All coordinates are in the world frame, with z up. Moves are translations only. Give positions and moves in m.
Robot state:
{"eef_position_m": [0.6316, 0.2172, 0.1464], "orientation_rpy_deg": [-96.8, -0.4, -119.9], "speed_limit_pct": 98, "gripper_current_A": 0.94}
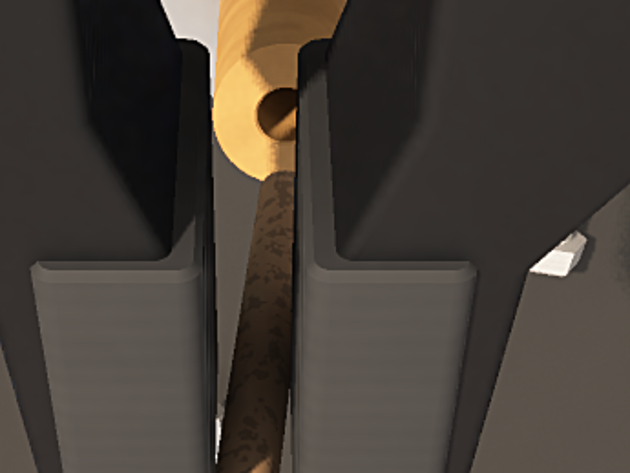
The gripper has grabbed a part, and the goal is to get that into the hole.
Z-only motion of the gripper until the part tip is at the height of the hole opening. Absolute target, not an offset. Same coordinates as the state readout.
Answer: [0.6316, 0.2172, 0.1364]
